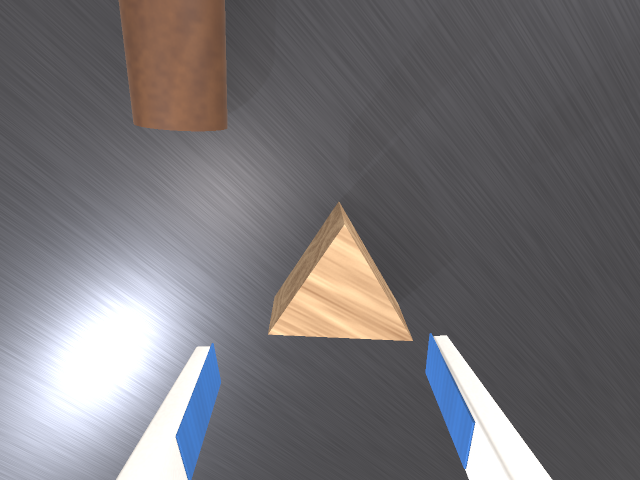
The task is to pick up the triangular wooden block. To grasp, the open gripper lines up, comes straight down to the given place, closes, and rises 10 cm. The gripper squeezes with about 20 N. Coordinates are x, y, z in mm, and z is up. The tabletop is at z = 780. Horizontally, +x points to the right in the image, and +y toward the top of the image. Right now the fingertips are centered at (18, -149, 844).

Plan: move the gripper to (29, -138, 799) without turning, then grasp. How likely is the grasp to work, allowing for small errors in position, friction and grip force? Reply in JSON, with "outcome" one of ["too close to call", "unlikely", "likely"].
{"outcome": "too close to call"}

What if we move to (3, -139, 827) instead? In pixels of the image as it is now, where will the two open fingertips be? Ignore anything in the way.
(185, 309) and (377, 301)

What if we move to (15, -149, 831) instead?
(217, 338) and (408, 329)
